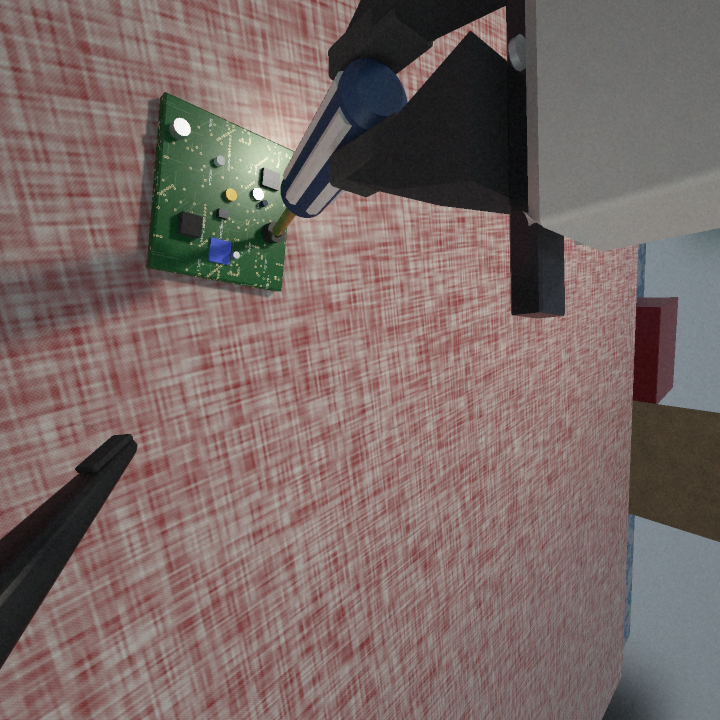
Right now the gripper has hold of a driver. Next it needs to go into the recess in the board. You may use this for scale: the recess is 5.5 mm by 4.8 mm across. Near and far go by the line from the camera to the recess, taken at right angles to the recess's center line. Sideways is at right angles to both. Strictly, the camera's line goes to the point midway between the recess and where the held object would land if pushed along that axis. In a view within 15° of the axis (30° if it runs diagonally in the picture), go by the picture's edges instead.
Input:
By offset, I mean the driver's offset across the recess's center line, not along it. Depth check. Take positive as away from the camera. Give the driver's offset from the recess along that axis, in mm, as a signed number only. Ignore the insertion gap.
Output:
-2.4
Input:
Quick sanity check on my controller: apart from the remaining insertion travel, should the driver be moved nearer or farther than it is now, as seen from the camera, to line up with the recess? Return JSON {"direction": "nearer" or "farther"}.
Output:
{"direction": "farther"}
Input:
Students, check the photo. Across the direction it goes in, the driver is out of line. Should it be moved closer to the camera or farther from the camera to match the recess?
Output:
Farther
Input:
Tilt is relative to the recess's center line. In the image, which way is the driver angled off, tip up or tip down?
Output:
Tip down
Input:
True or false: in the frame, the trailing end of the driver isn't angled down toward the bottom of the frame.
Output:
True
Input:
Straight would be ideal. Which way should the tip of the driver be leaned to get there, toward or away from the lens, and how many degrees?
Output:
Toward the lens, 15°
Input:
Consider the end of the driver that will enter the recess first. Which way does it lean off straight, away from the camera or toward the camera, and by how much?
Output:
Away from the camera, 15°
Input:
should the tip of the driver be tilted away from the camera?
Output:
no
